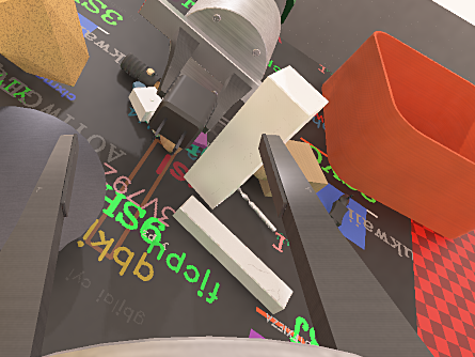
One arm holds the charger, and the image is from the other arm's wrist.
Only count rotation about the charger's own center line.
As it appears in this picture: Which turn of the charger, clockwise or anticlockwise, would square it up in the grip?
Clockwise
